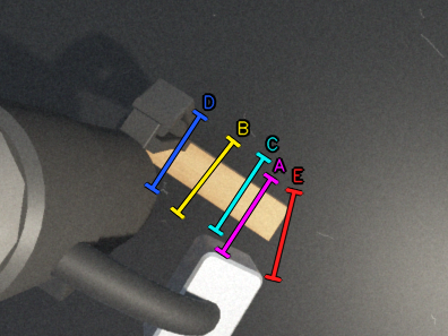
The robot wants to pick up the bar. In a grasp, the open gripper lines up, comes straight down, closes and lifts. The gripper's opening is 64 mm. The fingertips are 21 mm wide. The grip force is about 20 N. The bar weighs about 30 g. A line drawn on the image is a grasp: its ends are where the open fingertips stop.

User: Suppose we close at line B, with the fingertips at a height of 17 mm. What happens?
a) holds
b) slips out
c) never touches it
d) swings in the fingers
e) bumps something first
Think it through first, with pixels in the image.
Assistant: Open fingertips: (177, 212) and (233, 141)
Way in: clear.
Between the pads: nothing. They close 3 mm short of it.
Answer: c
